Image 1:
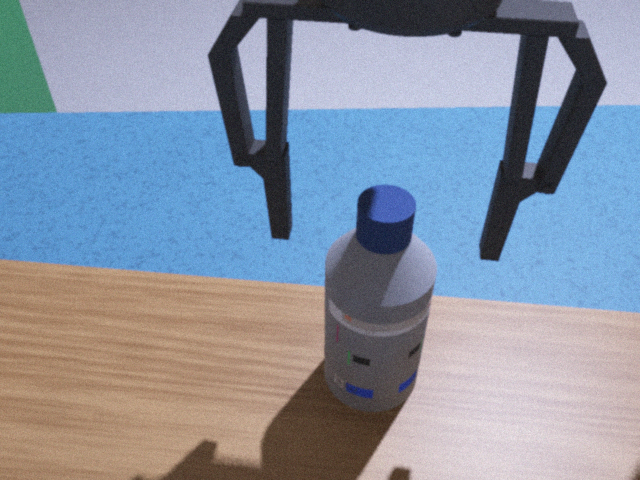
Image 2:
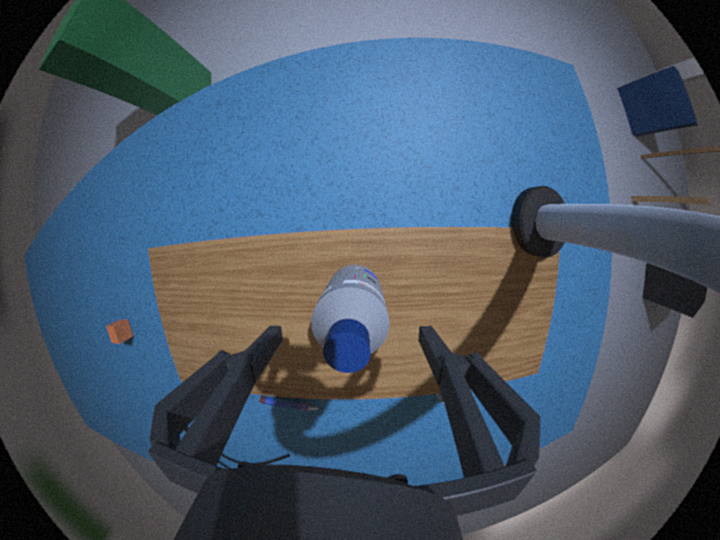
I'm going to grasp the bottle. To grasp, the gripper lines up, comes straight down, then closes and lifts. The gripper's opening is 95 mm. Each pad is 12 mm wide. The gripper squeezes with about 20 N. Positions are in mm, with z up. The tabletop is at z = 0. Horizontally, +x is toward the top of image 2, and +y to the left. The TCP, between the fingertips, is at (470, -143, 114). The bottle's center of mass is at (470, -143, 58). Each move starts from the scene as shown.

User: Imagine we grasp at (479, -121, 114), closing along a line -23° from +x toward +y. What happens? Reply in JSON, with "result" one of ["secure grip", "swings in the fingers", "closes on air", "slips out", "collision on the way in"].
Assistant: {"result": "closes on air"}

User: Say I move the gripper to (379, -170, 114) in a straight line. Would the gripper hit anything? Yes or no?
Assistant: No

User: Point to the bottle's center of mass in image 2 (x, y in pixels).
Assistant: (352, 307)

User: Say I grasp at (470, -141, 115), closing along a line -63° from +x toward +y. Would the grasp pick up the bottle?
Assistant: Yes

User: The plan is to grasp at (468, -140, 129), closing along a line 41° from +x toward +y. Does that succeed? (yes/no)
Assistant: yes

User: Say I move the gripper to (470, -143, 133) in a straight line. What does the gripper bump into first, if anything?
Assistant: Nothing
